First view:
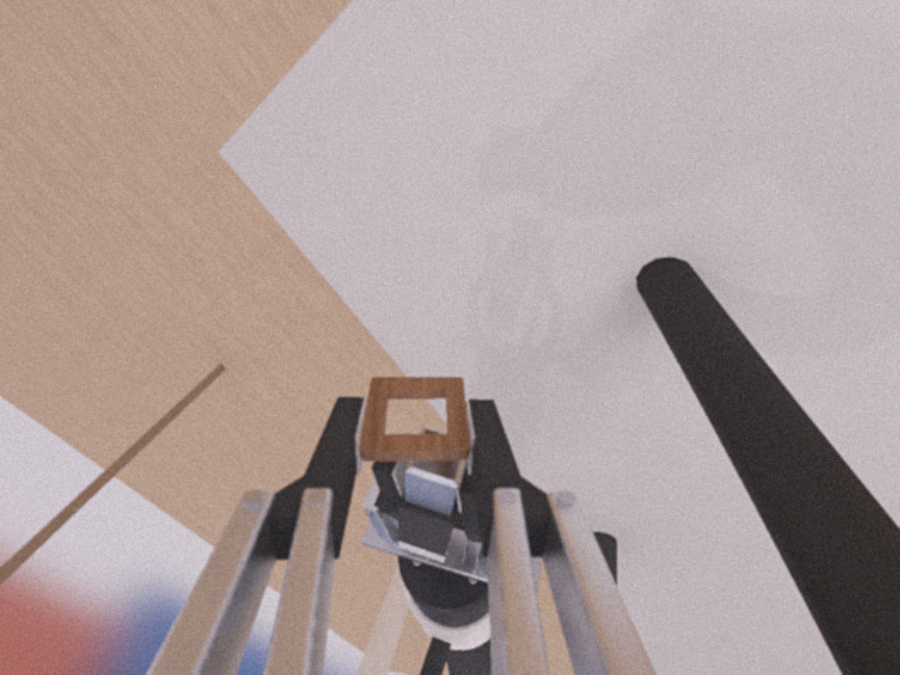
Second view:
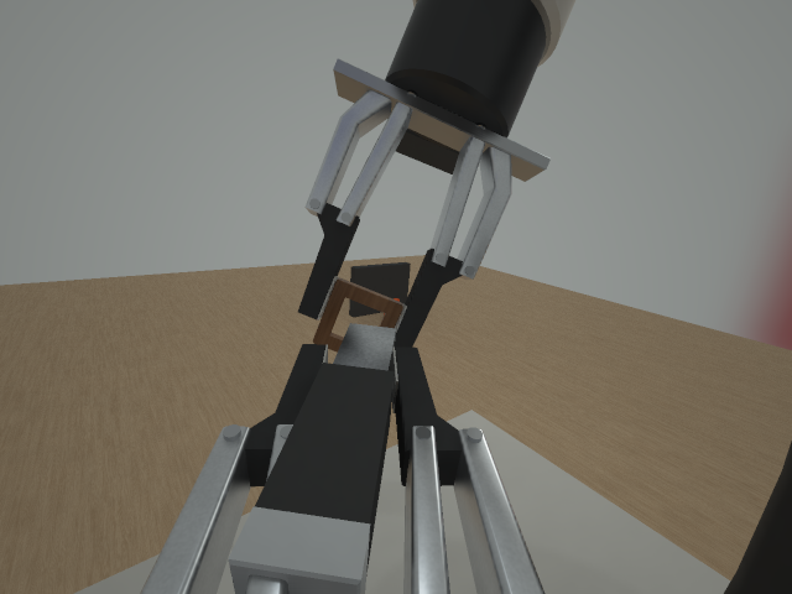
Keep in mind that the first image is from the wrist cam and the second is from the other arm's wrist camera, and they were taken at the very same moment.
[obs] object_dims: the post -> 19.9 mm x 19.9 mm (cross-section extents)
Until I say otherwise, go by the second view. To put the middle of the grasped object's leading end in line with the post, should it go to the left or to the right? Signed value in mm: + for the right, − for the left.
9
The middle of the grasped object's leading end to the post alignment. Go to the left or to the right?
right
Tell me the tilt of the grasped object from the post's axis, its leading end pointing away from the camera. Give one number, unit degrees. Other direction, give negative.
-13
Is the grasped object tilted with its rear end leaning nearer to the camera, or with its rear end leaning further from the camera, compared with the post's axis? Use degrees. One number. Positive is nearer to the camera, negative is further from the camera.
-13
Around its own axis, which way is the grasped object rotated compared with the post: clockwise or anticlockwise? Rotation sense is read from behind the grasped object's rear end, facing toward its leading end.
anticlockwise
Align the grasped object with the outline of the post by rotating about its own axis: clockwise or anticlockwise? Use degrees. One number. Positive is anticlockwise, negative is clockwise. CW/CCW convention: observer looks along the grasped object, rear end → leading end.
-18
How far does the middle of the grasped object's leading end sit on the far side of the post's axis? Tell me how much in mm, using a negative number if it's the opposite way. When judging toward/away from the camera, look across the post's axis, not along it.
4
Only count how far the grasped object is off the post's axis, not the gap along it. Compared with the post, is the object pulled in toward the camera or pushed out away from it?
Pushed out
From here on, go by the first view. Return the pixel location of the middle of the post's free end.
(439, 453)
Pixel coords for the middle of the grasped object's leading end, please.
(416, 420)
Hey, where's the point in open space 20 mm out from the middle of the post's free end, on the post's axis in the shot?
(443, 428)
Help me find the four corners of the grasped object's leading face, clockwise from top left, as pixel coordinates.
(372, 386), (462, 386), (469, 460), (359, 461)
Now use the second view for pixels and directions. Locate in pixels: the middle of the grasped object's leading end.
(357, 324)
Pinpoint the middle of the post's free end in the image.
(372, 343)
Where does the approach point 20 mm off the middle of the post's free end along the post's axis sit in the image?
(378, 321)
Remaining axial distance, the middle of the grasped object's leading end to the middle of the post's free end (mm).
17 mm
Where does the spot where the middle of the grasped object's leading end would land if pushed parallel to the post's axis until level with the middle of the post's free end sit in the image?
(350, 343)
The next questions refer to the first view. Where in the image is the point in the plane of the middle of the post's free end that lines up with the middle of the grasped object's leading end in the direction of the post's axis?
(415, 442)
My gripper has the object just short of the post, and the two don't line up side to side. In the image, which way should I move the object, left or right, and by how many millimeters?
Right, 9 mm
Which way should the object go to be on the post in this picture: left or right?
right
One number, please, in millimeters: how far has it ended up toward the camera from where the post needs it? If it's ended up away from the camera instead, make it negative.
-4 mm
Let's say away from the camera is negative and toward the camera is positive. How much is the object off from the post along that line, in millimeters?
-4 mm
